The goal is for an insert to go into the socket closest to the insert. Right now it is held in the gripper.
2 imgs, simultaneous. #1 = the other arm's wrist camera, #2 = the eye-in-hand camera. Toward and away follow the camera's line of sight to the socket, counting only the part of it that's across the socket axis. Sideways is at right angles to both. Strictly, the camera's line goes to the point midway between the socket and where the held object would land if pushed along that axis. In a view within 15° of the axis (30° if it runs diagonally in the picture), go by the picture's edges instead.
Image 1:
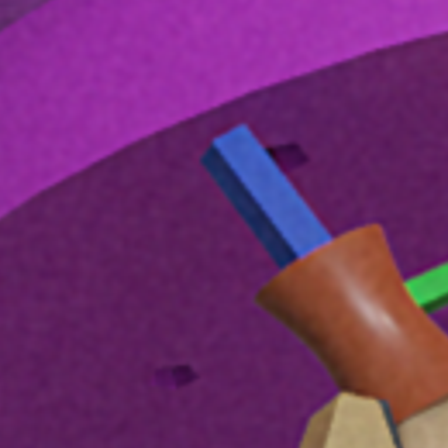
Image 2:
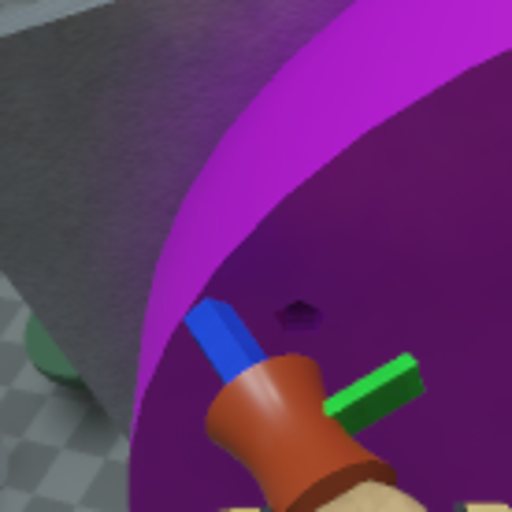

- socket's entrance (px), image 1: (279, 160)
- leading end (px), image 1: (224, 142)
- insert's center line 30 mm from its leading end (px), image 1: (407, 384)
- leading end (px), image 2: (206, 316)
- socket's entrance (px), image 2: (300, 319)
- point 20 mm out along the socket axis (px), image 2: (299, 441)
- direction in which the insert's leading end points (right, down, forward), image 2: [-0.49, -0.70, 0.52]
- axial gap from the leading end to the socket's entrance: 4.3 mm
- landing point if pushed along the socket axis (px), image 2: (207, 291)
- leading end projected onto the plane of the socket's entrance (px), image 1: (216, 110)
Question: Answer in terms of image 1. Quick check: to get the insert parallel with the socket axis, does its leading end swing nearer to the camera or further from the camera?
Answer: further
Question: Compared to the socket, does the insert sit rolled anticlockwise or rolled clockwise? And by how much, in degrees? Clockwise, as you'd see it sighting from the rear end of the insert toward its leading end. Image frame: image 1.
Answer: clockwise, 5°
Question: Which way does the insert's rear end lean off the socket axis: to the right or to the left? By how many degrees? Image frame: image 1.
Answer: right, 21°
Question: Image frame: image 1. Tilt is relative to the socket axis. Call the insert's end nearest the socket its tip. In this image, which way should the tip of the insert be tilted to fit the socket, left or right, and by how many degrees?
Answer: Right, 21 degrees
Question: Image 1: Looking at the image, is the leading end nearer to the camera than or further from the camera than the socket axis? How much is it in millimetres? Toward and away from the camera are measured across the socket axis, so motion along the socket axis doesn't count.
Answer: nearer, 11.4 mm
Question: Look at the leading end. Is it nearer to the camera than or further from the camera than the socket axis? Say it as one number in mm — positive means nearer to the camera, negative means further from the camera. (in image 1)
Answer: 11.4
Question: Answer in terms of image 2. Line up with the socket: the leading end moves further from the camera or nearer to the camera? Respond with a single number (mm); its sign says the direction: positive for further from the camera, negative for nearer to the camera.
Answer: 4.1
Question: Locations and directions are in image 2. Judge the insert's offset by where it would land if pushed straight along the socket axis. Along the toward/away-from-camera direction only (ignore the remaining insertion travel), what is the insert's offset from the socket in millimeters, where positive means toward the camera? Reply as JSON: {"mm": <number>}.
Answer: {"mm": 4.1}
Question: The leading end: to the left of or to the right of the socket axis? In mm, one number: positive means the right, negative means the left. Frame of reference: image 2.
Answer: -11.7
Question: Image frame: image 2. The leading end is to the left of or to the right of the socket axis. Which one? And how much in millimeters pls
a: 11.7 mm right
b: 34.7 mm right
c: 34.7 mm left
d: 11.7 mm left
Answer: d
